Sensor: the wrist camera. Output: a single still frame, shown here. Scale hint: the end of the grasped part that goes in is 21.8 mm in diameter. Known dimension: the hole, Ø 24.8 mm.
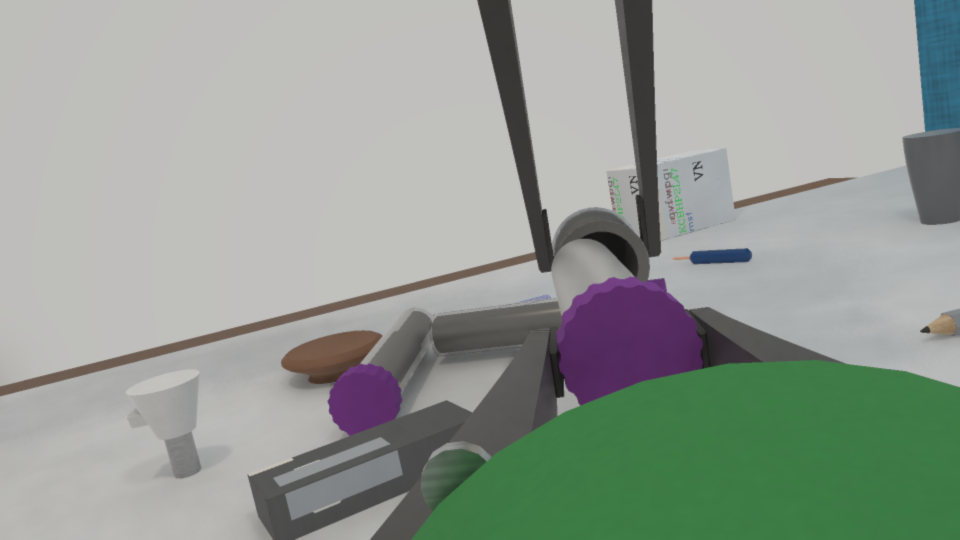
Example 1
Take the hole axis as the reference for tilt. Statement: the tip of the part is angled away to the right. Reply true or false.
false
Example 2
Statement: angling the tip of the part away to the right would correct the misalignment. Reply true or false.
true
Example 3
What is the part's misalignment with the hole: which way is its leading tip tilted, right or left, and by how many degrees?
Left, 3 degrees
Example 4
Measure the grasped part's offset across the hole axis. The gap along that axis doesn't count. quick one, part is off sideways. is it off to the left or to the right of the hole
to the left
